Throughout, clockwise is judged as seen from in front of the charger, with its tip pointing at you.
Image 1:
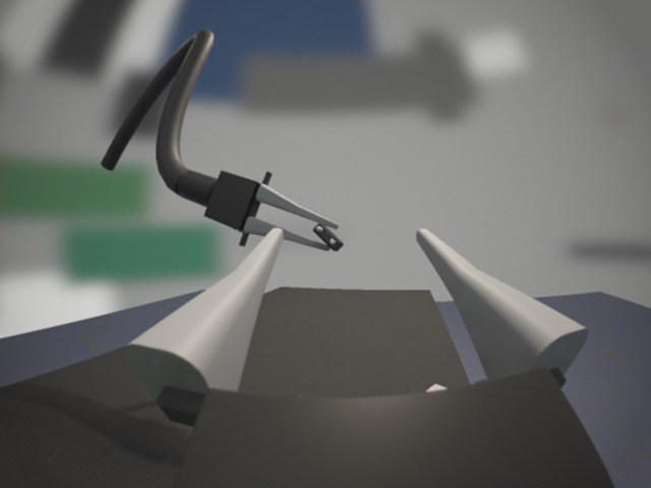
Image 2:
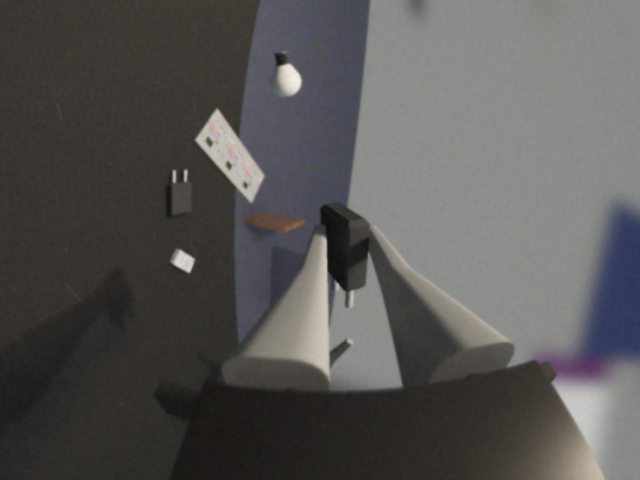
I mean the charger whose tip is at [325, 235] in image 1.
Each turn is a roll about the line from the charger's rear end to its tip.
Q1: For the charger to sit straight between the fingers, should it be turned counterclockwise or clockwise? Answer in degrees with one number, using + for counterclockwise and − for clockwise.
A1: 23.3
